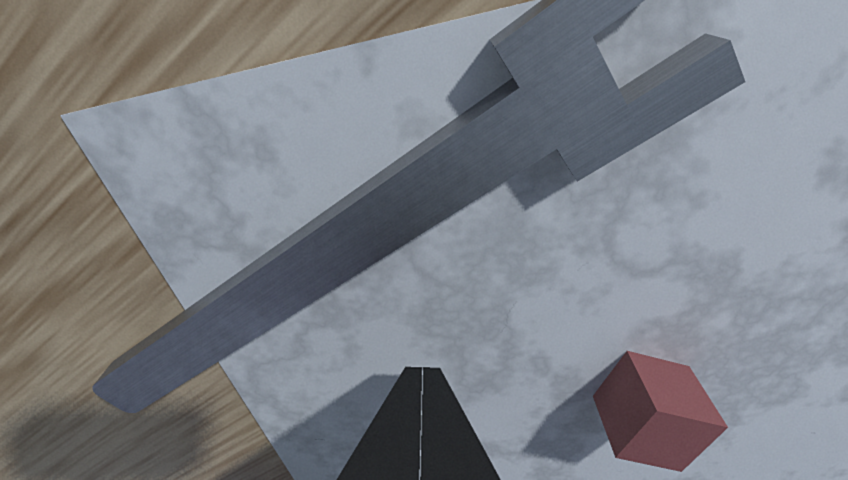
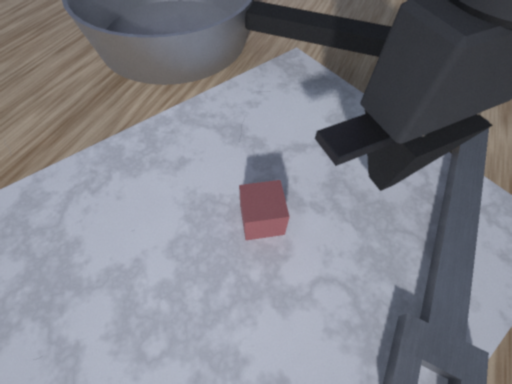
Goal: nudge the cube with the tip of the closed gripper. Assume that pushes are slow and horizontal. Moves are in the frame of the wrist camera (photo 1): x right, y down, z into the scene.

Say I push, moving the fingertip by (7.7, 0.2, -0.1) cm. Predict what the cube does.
It slides, and turns clockwise by about 35° (seen from above).

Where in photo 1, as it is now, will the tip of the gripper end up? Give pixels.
(655, 383)

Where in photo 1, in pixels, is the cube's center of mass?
(653, 410)

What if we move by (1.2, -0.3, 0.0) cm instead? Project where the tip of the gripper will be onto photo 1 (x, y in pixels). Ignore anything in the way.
(458, 368)

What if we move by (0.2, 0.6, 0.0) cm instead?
(429, 396)
